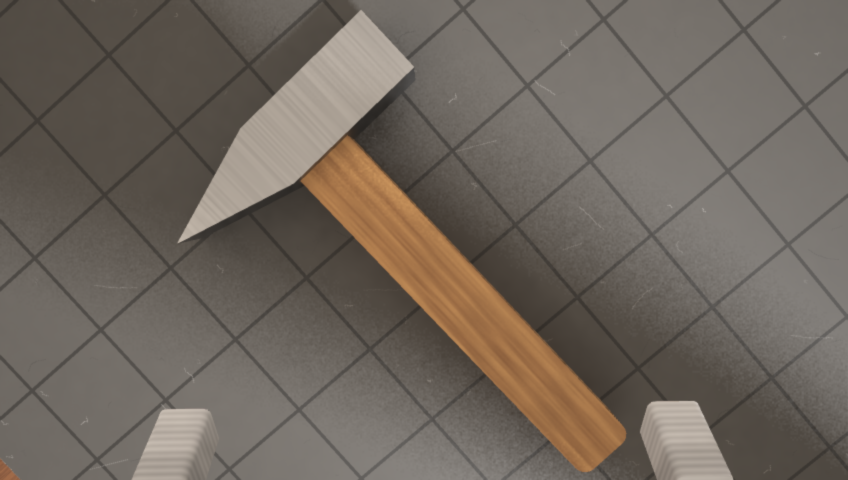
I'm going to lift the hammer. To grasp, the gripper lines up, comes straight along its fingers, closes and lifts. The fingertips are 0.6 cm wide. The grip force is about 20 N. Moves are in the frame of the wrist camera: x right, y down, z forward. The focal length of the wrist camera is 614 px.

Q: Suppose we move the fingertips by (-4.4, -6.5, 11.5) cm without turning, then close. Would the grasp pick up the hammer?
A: No

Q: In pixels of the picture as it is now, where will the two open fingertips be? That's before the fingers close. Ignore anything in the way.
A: (200, 151) and (408, 147)
